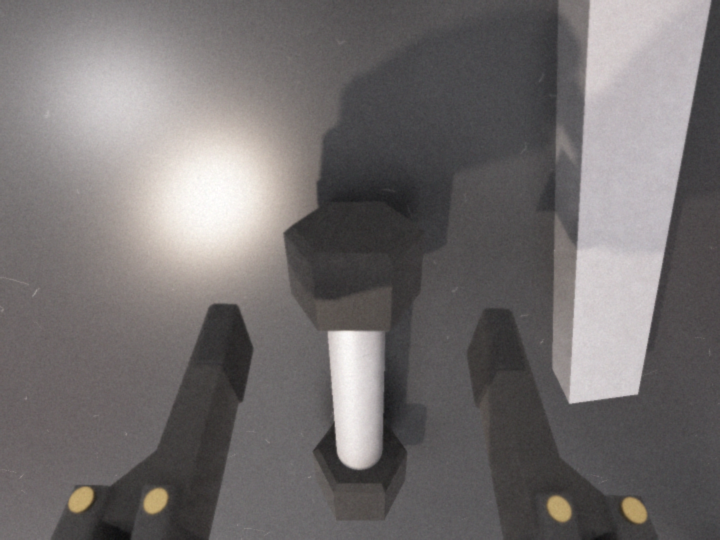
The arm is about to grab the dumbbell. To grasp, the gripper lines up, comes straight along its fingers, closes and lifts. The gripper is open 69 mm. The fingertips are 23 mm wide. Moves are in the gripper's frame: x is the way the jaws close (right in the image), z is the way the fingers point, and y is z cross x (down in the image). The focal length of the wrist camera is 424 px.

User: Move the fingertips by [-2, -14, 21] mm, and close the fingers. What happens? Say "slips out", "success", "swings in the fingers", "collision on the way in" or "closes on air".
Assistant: slips out
